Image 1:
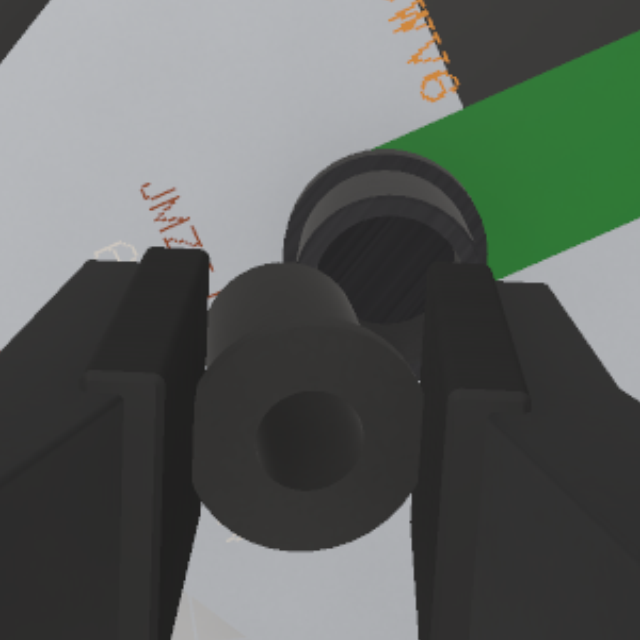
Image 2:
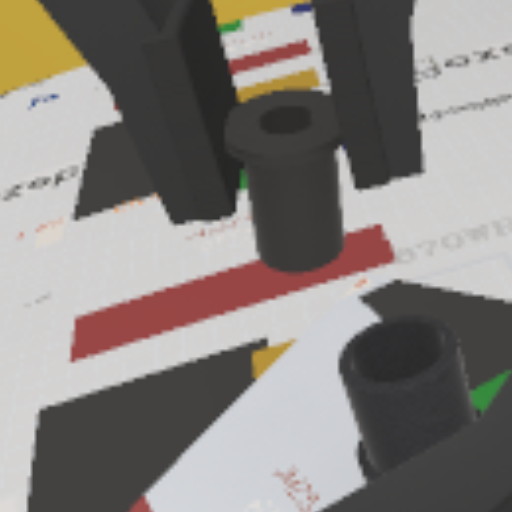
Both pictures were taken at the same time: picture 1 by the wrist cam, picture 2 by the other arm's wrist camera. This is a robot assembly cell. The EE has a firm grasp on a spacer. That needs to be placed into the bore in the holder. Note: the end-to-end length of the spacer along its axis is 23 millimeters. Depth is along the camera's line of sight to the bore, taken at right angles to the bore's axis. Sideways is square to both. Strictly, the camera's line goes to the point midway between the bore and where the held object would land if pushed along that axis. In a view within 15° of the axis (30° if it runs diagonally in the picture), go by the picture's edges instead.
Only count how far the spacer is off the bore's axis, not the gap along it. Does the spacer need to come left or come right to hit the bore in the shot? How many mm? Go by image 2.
Right, 10.5 mm
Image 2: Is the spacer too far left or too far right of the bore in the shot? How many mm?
Left, 10.5 mm
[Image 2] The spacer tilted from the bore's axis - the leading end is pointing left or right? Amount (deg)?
7.6 deg left
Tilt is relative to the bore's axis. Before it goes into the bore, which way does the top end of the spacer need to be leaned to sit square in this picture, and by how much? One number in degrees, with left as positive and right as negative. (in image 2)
7.6°
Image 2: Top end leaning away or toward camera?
toward
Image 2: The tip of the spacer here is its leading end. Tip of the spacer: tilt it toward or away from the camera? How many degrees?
Toward, 8.7°
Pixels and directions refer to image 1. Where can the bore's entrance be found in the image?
[389, 291]
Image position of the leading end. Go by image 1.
[280, 334]
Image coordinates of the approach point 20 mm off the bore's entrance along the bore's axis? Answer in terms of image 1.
[395, 336]
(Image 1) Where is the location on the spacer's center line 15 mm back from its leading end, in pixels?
[298, 401]
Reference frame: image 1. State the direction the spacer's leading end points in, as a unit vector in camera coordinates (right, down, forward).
[-0.17, -0.25, 0.95]
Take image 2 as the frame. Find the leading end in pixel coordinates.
[300, 244]
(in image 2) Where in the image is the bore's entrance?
[397, 350]
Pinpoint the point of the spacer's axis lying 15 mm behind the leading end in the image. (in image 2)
[291, 164]
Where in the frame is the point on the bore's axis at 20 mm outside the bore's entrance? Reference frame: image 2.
[370, 250]
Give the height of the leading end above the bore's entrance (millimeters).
23.3
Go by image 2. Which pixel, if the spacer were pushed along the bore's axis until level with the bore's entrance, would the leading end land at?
[336, 361]
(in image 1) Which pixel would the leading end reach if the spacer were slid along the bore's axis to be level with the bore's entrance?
[290, 283]
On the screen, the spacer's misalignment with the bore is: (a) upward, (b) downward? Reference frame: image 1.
(a) upward
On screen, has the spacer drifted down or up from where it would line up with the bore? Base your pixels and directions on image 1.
Up
